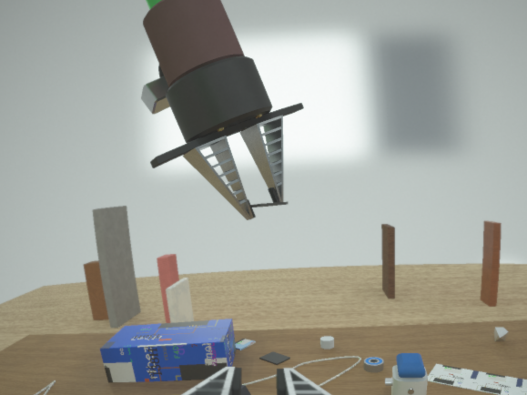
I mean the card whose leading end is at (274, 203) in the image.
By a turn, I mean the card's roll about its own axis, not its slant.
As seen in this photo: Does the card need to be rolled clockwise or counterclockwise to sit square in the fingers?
counterclockwise
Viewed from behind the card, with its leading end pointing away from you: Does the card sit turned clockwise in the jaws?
no
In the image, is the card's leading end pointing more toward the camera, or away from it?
toward
